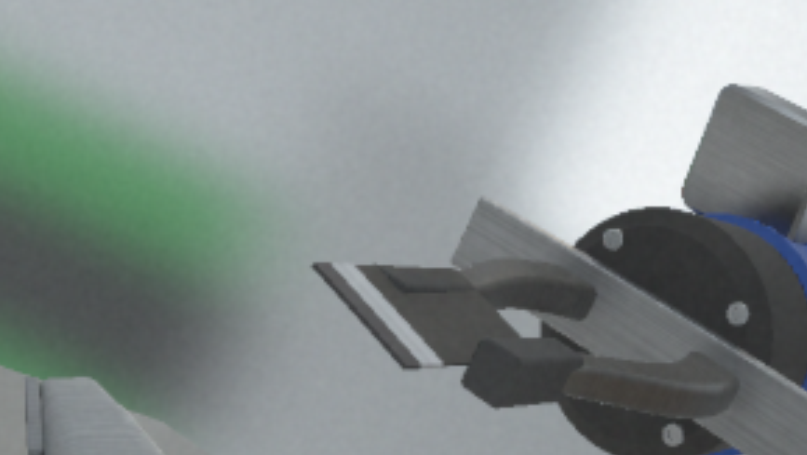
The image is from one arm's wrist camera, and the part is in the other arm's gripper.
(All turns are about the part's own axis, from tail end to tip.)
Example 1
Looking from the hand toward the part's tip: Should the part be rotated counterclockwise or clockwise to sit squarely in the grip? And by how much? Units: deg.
13.0° clockwise
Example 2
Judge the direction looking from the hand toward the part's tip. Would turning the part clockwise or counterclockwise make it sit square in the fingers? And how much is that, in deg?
13.0° clockwise
